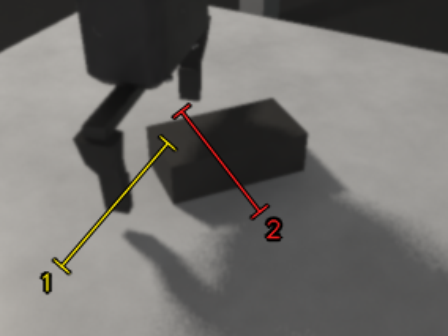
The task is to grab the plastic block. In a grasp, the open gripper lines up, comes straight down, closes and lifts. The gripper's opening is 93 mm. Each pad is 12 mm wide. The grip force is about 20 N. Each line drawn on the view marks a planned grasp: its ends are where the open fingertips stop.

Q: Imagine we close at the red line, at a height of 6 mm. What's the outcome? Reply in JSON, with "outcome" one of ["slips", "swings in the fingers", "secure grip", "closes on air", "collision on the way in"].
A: {"outcome": "secure grip"}
